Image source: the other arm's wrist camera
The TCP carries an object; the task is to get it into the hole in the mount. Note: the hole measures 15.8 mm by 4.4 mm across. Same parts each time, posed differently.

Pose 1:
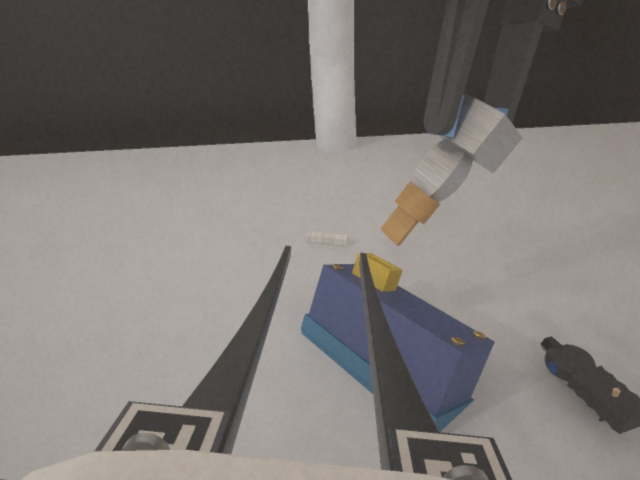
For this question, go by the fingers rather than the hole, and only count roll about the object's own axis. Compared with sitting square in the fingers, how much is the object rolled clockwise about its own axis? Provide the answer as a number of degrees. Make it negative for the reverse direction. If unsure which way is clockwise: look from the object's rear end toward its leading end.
-8

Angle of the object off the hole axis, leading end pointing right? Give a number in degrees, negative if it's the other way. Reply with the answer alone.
-19

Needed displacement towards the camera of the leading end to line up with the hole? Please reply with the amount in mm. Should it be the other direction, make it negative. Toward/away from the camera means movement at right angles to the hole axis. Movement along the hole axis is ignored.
3.1
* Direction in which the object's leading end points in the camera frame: [-0.57, 0.78, 0.27]

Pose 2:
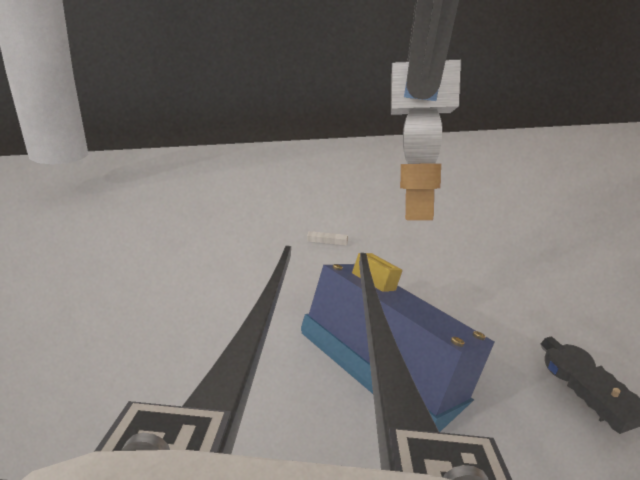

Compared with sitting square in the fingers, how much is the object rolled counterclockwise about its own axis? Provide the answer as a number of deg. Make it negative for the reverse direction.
0

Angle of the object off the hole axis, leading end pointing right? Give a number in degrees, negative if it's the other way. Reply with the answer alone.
17

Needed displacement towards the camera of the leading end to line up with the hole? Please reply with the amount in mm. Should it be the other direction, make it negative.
11.3

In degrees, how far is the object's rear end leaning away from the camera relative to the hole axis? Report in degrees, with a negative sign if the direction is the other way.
1
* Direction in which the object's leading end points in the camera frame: [0.01, 0.98, 0.18]

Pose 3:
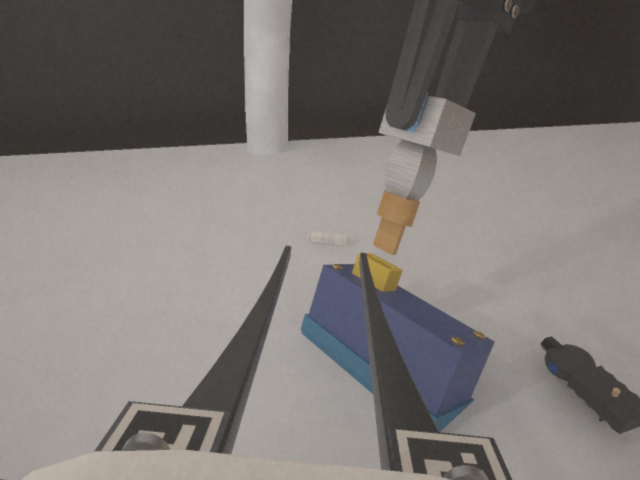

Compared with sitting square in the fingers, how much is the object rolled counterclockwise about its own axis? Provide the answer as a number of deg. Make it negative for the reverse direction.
0

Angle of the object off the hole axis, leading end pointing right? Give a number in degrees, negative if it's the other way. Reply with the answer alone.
0

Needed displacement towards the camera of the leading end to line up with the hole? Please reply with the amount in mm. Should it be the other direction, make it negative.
0.0

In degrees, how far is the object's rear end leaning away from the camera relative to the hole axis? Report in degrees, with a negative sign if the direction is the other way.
0
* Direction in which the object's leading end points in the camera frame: [-0.27, 0.93, 0.25]

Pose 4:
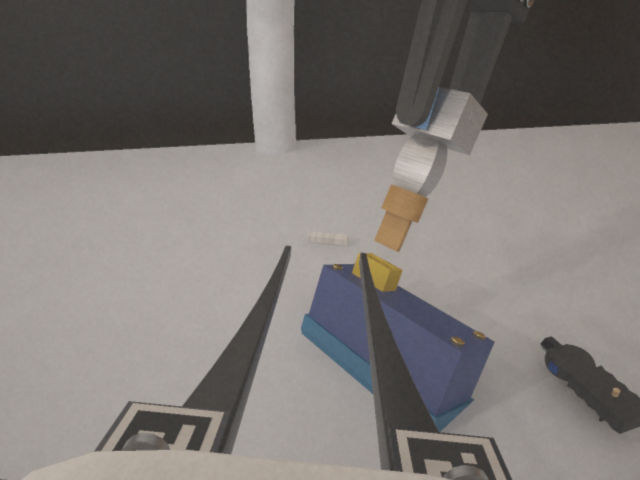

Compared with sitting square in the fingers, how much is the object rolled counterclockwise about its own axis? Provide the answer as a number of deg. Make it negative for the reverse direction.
7

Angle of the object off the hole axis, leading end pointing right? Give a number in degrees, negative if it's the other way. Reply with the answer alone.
-4

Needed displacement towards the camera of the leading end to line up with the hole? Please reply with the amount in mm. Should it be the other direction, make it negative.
-7.7

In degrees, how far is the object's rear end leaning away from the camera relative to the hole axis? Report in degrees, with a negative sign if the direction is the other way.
6
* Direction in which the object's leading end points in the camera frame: [-0.36, 0.92, 0.16]

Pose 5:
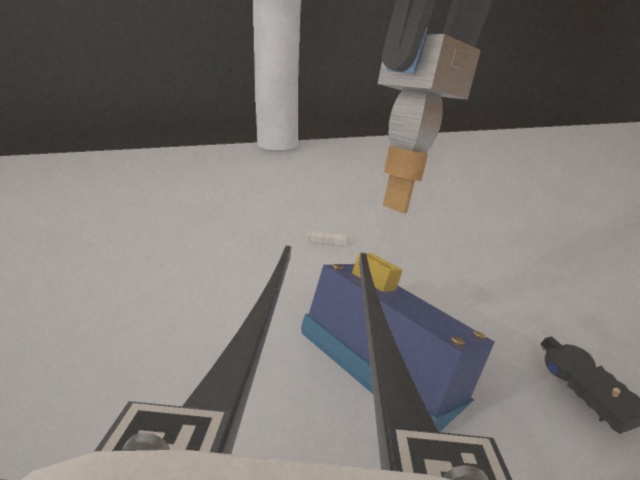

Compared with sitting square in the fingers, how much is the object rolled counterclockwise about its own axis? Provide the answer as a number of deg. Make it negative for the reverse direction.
0

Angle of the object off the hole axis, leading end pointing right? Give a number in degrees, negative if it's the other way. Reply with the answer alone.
5

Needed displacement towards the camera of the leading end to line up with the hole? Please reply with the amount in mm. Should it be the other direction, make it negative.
-6.6

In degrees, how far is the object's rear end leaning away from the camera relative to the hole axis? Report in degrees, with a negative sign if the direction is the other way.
-3
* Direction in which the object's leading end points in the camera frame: [-0.17, 0.94, 0.28]

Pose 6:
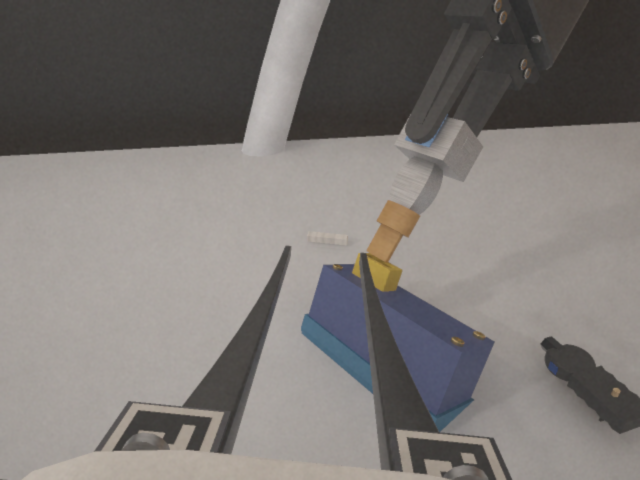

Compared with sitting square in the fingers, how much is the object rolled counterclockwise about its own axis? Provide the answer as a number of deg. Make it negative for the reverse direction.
0

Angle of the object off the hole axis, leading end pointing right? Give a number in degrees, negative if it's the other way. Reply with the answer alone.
-11

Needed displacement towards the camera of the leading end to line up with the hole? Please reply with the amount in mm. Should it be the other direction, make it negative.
1.7

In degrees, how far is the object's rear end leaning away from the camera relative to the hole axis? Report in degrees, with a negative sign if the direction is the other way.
13
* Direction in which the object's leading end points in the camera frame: [-0.48, 0.88, 0.06]

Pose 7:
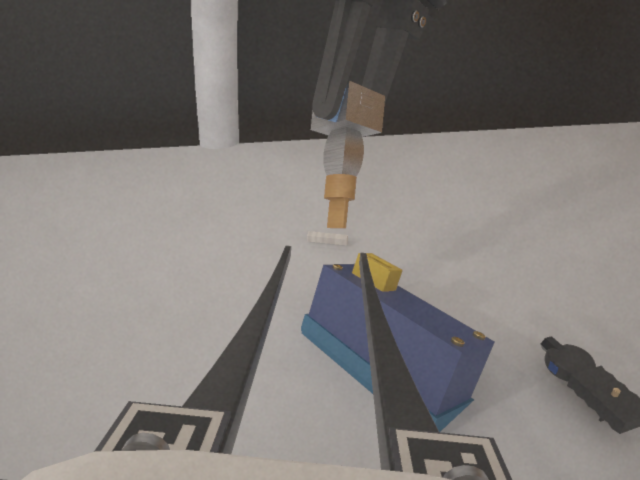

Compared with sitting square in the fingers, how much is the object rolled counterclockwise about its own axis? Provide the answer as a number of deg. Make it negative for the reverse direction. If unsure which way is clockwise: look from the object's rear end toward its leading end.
-12

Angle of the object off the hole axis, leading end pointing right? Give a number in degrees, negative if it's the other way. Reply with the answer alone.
12

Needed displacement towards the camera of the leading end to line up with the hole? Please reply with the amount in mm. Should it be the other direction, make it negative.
17.8

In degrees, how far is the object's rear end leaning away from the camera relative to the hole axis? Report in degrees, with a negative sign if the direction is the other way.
15
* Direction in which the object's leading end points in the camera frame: [-0.10, 0.99, -0.03]

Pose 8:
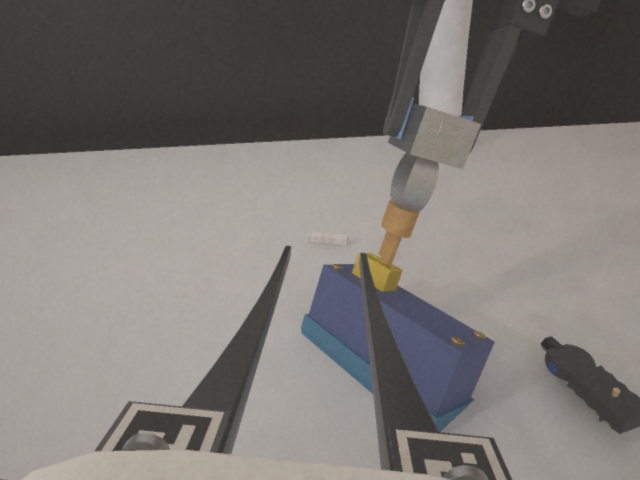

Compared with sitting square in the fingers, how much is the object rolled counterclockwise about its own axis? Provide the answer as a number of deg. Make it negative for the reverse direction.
6

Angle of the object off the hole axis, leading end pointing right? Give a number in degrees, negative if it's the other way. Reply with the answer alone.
-2

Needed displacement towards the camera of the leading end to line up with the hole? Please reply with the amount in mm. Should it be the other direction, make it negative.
-1.4

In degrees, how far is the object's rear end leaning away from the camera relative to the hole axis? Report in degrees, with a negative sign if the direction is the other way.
-4
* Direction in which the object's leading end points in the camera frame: [-0.28, 0.90, 0.32]
